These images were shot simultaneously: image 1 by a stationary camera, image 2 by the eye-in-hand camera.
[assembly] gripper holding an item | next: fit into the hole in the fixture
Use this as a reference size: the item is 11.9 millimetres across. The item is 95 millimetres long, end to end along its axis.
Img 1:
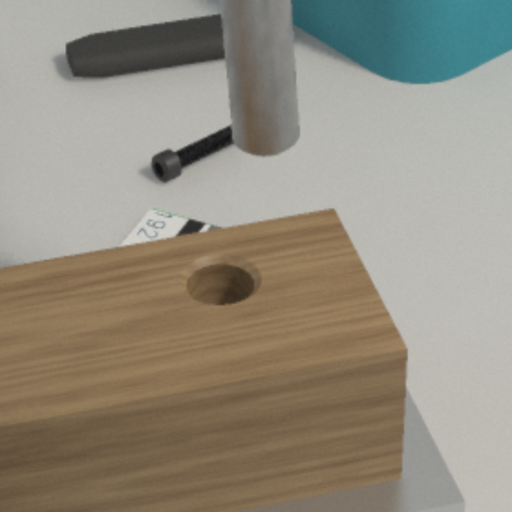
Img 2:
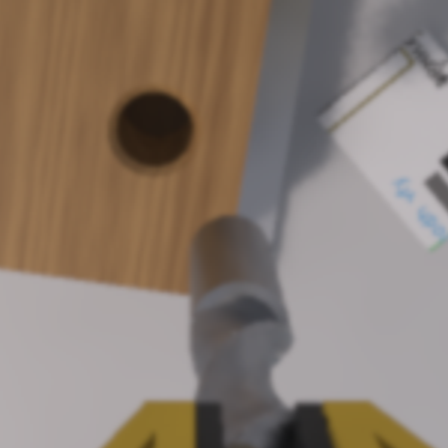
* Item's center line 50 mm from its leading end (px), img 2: (242, 352)
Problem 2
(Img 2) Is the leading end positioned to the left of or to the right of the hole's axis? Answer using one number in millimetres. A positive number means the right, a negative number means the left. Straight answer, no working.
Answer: 11.3
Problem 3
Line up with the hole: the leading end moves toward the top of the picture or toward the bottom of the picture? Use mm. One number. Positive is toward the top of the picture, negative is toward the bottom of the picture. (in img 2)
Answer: 14.2
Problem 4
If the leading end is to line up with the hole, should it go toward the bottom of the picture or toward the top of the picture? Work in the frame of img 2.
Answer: Up
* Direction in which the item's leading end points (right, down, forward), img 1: [0.09, 0.70, 0.71]
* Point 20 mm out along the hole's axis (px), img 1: (218, 186)
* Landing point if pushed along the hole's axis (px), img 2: (227, 220)
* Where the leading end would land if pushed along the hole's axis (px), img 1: (266, 224)
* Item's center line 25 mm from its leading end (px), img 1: (257, 19)
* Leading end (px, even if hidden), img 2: (230, 253)
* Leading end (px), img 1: (266, 140)
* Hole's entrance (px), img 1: (220, 279)
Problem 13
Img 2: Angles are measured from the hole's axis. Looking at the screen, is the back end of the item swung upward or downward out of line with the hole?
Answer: upward
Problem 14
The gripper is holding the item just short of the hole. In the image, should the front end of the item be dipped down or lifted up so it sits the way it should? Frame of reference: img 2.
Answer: up
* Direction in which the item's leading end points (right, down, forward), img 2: [0.00, -0.17, 0.98]
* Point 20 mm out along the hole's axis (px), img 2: (150, 160)
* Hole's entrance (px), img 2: (154, 130)
